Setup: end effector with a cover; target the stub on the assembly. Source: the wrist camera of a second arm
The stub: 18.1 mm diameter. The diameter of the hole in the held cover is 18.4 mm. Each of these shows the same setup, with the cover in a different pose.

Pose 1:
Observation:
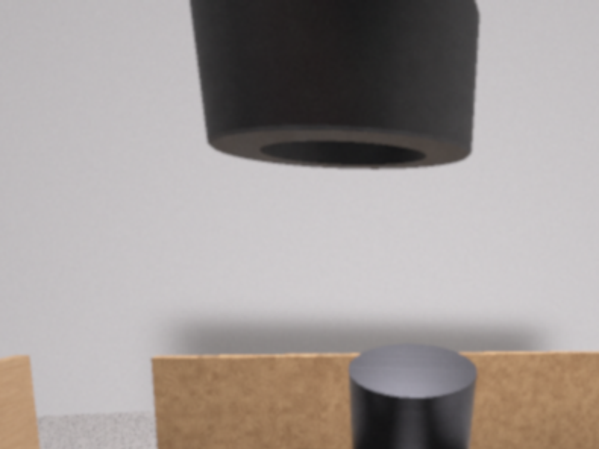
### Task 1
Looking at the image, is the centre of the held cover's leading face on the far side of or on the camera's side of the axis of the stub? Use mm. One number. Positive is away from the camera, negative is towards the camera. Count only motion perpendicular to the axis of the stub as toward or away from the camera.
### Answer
-1.1

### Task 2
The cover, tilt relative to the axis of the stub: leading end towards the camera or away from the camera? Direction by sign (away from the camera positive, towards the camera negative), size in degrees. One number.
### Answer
-5

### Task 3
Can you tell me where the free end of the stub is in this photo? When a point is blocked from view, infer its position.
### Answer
[412, 366]

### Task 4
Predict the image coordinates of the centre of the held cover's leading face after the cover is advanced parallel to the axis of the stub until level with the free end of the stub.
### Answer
[352, 370]

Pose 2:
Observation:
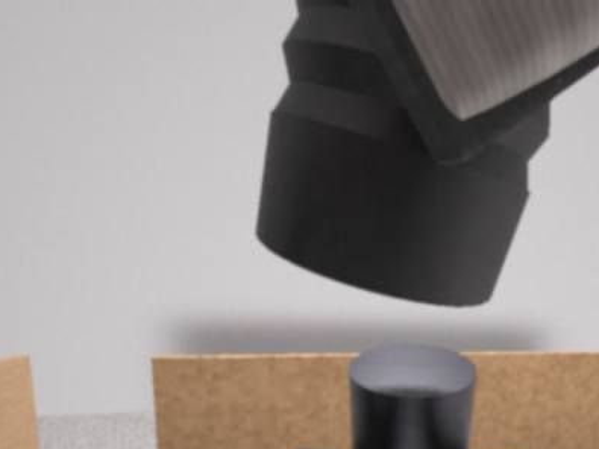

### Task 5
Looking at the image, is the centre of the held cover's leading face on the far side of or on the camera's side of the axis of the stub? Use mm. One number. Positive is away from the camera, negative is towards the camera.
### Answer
-3.0

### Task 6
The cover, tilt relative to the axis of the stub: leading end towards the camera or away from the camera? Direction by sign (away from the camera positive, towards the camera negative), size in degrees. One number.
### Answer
1

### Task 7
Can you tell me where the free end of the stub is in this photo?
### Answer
[412, 366]

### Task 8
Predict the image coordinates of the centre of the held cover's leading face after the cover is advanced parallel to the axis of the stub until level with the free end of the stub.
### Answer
[379, 375]

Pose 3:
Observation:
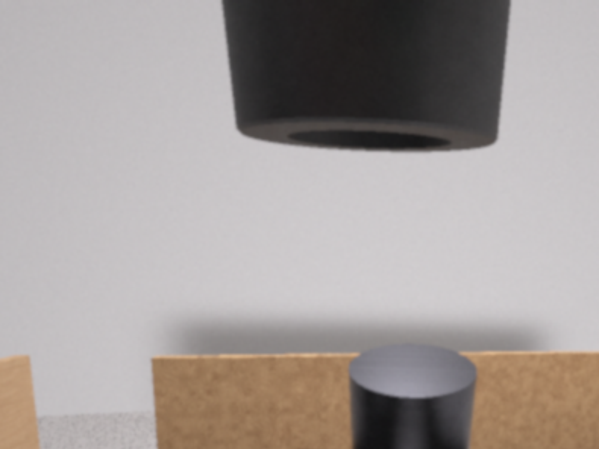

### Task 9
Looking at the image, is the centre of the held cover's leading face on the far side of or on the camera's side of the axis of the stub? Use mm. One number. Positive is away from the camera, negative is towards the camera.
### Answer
-0.4

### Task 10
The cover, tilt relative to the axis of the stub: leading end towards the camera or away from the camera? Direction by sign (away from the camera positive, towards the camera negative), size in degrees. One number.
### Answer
-2

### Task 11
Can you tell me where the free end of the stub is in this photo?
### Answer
[412, 366]

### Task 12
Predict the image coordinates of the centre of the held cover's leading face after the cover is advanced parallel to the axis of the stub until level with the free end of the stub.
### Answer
[373, 367]

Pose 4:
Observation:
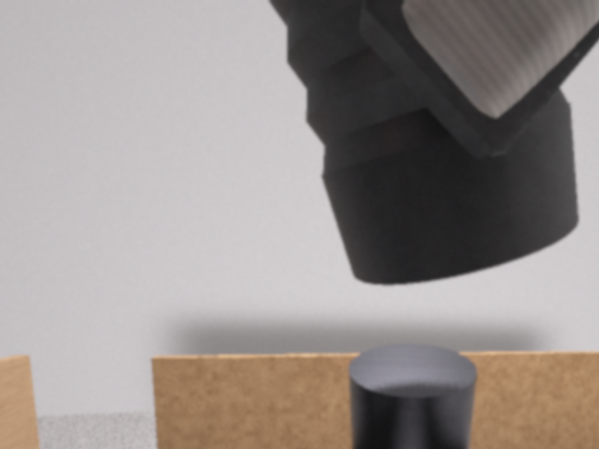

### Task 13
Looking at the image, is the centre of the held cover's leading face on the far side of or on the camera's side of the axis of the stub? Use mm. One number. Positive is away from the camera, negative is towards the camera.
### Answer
1.1

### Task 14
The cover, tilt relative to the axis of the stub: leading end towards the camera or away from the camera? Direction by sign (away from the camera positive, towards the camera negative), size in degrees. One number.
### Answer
4

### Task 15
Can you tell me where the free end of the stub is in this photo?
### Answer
[412, 366]

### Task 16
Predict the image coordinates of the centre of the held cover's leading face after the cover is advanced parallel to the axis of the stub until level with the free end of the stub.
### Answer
[451, 365]

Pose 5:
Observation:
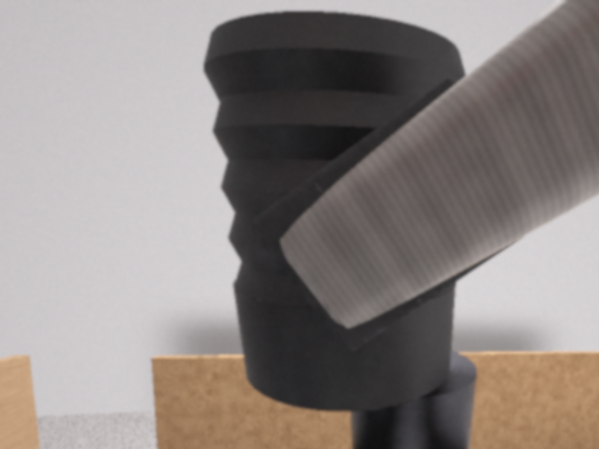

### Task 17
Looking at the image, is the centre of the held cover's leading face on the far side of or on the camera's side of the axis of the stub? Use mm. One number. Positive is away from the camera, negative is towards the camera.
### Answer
1.1

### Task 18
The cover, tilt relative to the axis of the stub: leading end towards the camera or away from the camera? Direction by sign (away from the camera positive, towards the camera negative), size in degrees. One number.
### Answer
0

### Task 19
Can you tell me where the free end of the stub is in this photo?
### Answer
[412, 366]

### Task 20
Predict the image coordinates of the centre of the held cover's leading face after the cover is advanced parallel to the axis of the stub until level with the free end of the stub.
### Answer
[351, 363]

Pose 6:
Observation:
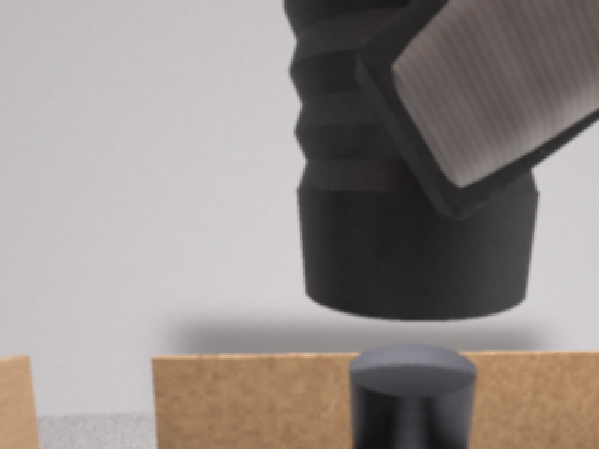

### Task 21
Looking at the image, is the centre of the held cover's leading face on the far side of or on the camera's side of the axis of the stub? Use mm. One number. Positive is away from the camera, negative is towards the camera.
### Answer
0.1

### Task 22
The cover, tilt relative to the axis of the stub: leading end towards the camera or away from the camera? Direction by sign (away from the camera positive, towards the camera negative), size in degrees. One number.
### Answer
0

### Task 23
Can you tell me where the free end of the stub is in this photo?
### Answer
[412, 366]

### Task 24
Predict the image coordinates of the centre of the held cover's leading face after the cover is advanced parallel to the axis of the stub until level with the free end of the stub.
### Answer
[413, 366]

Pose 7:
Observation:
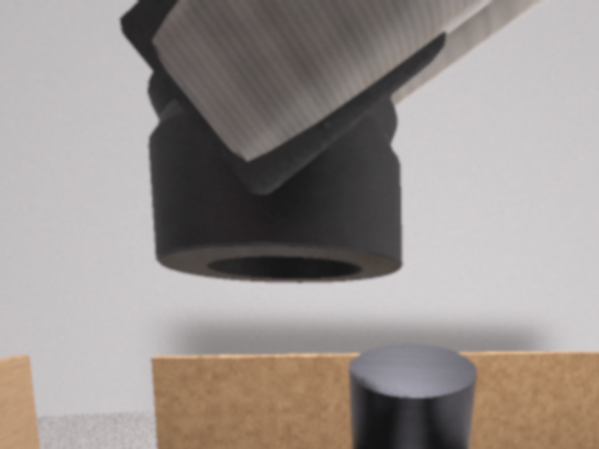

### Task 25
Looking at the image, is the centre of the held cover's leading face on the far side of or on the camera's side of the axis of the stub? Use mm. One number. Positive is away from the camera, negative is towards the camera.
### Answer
-0.1

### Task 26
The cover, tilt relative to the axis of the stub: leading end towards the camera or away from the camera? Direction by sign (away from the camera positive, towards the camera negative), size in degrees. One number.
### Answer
-20

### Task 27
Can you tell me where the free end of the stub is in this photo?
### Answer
[412, 366]

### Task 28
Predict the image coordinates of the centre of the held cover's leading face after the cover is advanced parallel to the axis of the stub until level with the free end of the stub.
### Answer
[298, 370]

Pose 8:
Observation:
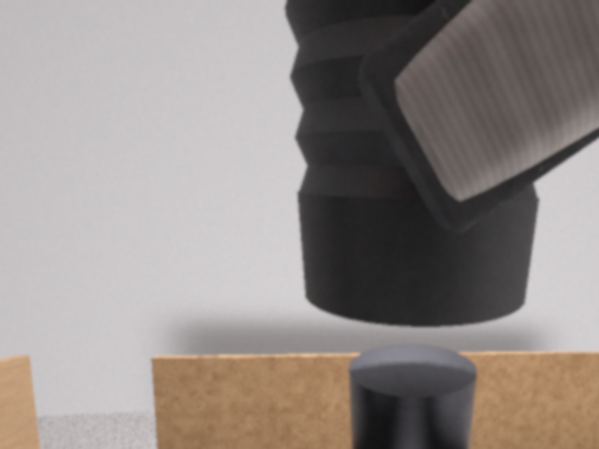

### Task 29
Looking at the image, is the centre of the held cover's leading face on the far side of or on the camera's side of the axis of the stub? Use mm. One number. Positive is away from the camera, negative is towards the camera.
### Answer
0.0

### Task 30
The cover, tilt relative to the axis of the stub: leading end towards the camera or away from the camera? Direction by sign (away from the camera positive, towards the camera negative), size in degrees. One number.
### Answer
0

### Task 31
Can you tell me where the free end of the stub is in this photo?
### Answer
[412, 366]

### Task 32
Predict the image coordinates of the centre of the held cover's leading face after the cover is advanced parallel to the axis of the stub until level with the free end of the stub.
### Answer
[412, 366]
